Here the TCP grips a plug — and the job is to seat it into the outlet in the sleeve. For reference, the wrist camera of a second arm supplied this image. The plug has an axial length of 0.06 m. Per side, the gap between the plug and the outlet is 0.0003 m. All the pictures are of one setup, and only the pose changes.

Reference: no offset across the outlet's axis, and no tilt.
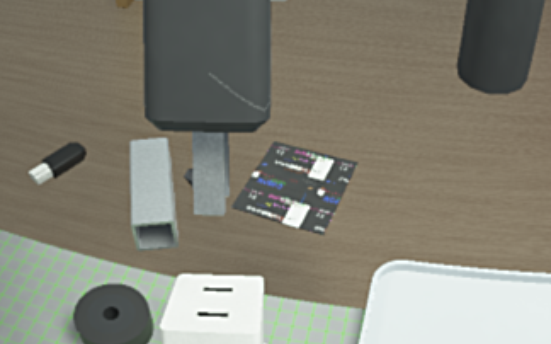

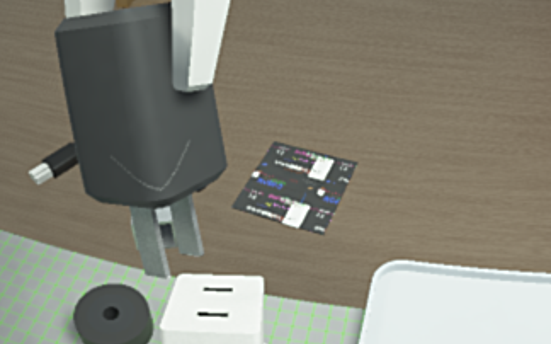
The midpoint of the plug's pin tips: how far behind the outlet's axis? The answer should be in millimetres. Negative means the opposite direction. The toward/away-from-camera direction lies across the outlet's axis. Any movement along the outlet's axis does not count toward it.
5.0
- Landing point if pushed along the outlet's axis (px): (176, 292)

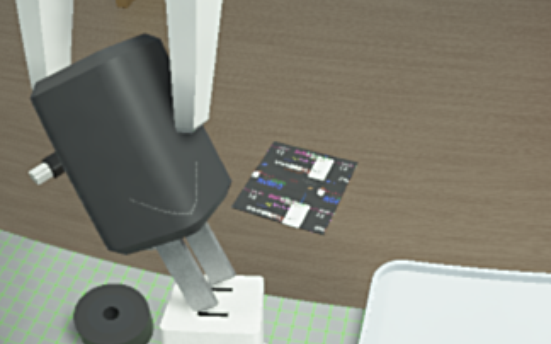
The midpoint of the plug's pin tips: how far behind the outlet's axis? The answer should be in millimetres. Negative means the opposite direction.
0.2
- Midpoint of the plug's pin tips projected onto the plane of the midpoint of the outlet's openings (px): (216, 301)

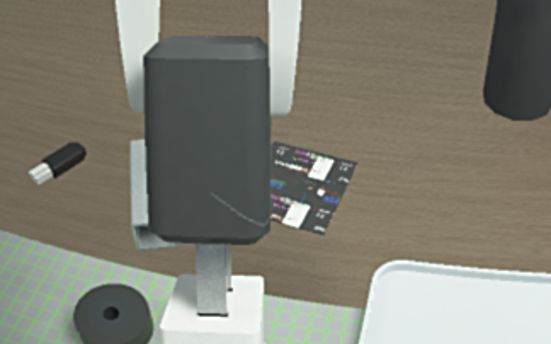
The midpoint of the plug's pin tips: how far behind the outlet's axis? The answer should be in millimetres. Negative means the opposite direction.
0.0
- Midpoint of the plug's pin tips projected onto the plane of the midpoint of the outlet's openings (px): (215, 301)

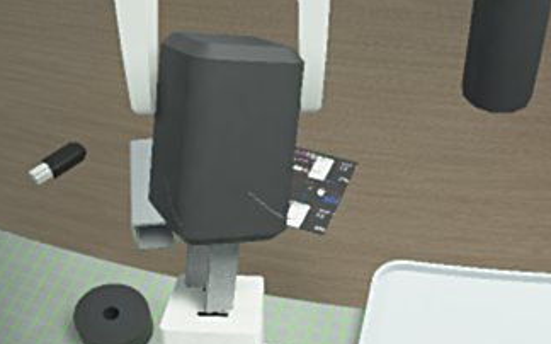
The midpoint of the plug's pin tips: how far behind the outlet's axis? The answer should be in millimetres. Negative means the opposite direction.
0.5
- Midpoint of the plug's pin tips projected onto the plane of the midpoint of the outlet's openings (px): (208, 300)

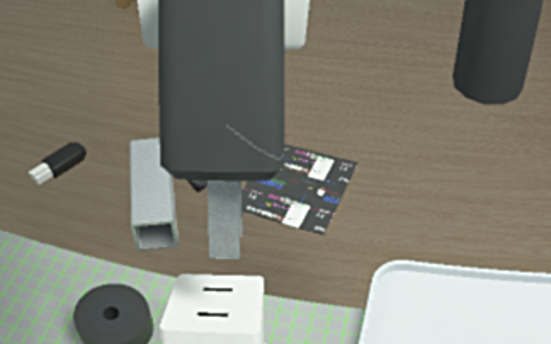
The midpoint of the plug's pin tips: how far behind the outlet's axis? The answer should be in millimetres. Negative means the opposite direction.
-0.4
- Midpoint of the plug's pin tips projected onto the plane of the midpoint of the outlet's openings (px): (228, 302)

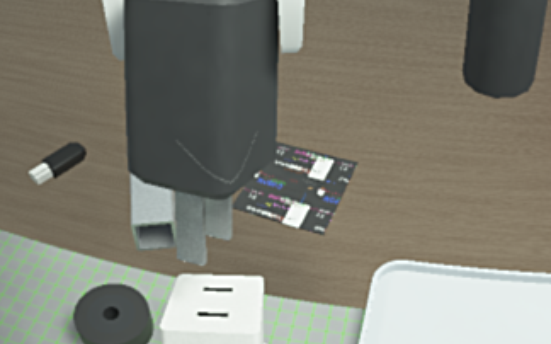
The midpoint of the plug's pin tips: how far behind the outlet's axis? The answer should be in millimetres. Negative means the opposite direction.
0.4
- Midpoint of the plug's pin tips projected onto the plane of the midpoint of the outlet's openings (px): (207, 301)

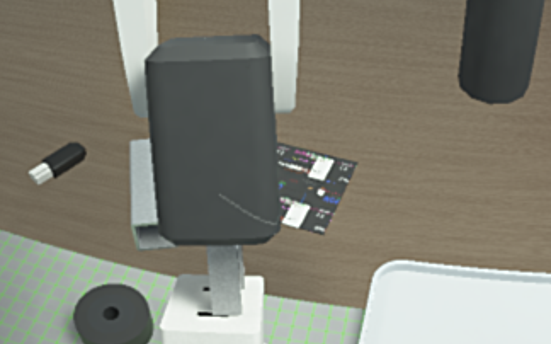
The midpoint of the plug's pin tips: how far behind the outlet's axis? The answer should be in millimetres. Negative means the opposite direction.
-0.8
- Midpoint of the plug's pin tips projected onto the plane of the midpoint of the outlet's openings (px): (229, 303)
